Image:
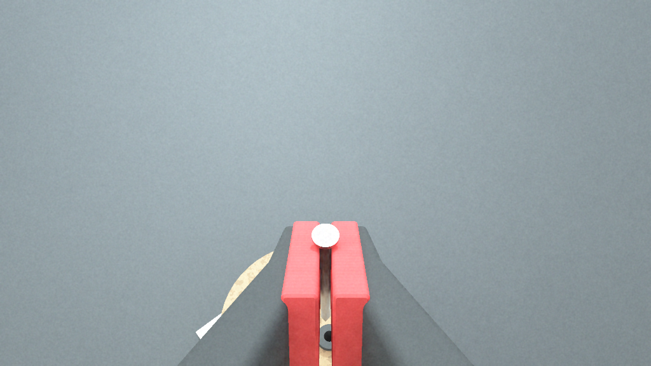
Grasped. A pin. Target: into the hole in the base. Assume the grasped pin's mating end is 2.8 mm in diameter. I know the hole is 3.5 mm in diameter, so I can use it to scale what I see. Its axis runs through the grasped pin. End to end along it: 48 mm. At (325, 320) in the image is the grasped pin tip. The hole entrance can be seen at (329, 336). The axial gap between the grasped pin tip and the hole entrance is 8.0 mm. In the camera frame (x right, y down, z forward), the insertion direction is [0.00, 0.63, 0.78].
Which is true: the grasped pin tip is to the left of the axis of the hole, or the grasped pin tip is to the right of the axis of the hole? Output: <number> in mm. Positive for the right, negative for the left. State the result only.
-1

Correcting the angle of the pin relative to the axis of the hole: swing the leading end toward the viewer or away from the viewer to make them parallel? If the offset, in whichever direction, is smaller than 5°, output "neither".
neither

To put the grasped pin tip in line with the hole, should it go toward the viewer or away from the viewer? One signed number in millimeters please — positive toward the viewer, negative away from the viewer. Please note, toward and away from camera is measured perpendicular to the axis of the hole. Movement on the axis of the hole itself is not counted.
2

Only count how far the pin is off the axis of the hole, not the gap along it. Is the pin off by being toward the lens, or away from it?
Away from the lens, 2 mm.
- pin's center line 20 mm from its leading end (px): (325, 291)
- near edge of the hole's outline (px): (329, 341)
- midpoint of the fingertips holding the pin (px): (325, 263)
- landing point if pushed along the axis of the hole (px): (325, 330)
